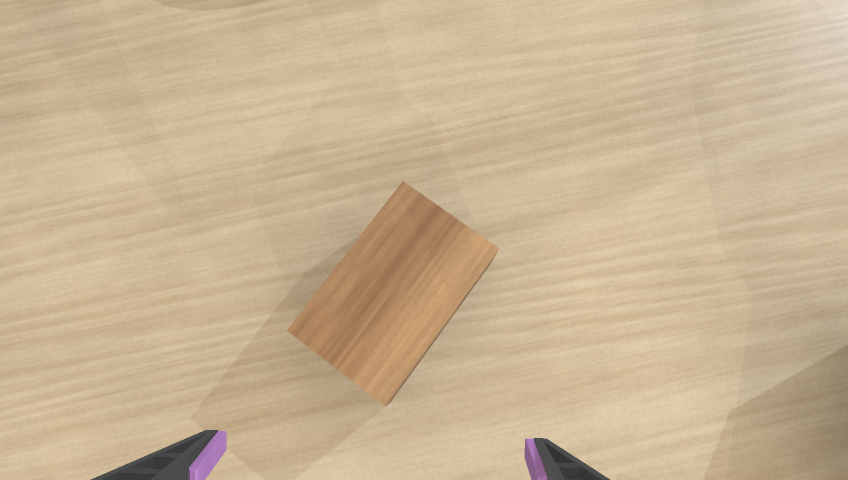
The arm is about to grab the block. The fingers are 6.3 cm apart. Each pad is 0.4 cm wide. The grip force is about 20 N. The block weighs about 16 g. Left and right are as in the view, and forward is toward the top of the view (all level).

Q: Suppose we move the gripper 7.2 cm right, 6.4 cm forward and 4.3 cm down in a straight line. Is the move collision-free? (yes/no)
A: no
